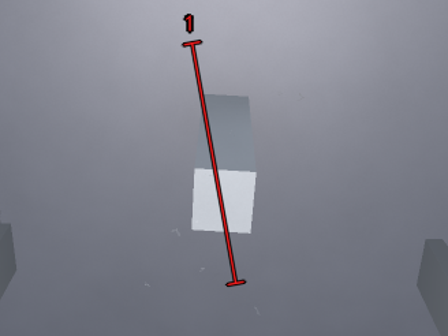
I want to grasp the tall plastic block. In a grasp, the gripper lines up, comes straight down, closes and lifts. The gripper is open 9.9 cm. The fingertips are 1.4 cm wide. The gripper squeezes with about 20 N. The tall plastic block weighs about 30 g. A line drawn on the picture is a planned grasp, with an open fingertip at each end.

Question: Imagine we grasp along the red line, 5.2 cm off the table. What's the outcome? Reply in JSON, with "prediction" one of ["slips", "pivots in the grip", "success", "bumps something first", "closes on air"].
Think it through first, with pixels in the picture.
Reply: Open fingertips: (192, 43) and (235, 283)
Way in: clear.
The fingers overlap it by 1.9 cm from their tips.
Width at the pads: 2.5 cm
Once gripped, the pads press on it about 5° from head-on.
Weight: about 30 g
Center of mass: (223, 154), 0.4 cm horizontally from the middle of where it's gripped
The pads can hold that.
Answer: {"prediction": "success"}
